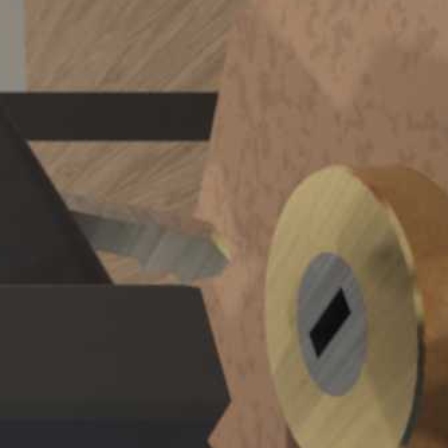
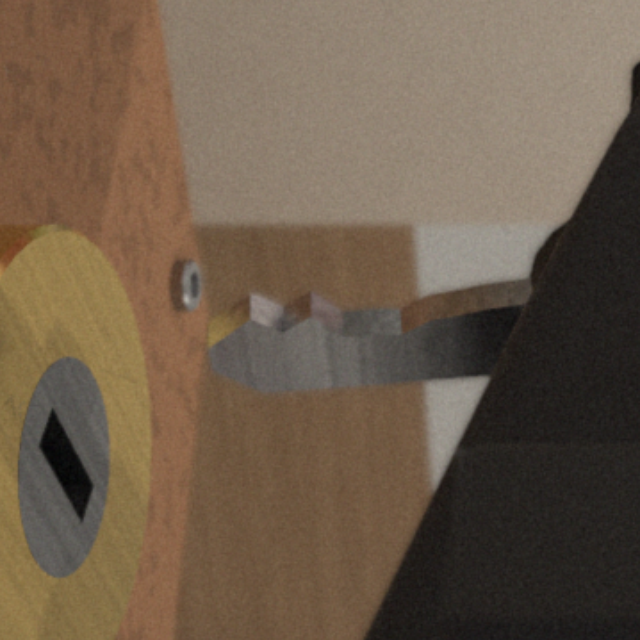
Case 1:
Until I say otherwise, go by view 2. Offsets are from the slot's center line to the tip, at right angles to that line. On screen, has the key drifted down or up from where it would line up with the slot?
Up

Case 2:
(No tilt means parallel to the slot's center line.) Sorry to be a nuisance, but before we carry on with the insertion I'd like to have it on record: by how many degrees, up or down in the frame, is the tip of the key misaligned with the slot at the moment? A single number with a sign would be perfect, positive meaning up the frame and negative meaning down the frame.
-4°

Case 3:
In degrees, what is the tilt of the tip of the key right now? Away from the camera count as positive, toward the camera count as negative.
-11°

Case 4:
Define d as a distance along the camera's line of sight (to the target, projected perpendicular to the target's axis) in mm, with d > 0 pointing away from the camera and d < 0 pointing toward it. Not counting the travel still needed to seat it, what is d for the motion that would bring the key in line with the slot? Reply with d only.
-4

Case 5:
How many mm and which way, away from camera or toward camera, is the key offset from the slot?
4 mm away from the camera.
